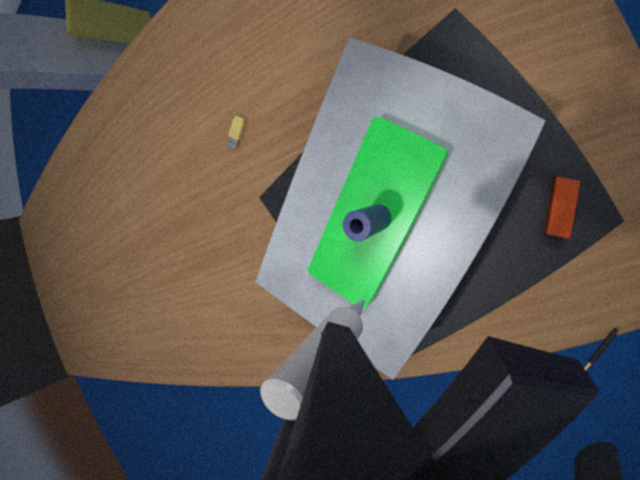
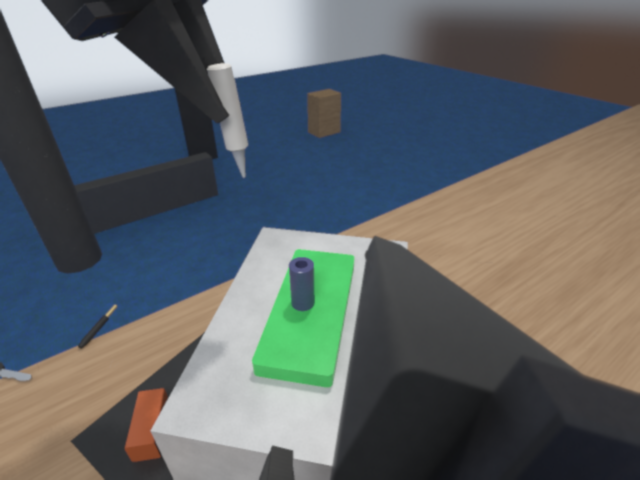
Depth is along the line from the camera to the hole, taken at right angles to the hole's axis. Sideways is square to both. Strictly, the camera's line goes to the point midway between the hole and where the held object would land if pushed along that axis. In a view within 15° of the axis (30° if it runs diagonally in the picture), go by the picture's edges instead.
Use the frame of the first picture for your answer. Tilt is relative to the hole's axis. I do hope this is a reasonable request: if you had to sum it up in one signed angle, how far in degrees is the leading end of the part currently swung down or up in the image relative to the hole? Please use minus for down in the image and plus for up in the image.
+5.3°
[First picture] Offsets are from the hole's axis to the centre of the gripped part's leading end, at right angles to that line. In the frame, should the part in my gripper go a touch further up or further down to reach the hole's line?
up
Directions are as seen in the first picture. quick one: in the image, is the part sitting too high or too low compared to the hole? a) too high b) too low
b
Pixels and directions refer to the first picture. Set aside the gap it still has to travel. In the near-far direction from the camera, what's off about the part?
It's too near the camera.
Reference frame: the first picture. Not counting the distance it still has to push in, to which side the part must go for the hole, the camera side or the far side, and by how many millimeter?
To the far side, 15.5 mm.
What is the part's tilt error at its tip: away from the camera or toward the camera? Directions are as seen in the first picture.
The tip is off by 2.2° away from the camera.
